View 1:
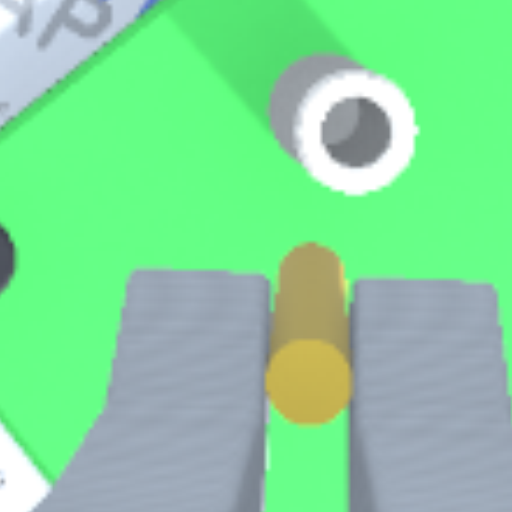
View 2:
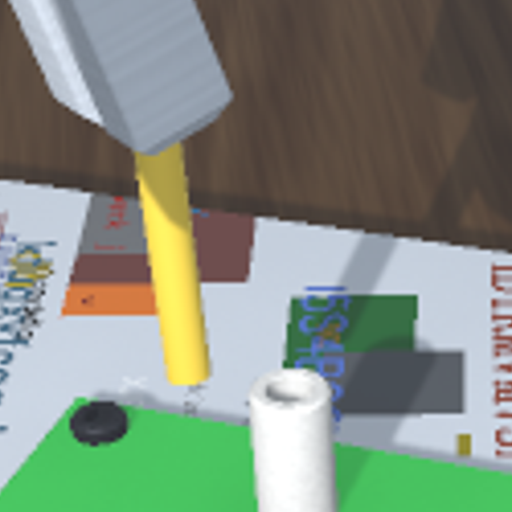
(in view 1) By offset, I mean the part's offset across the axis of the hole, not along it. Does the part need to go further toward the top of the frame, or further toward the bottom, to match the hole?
Further toward the top
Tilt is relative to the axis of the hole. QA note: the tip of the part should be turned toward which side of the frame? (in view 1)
Left
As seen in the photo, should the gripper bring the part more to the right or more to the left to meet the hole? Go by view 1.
It should bring it more to the right.
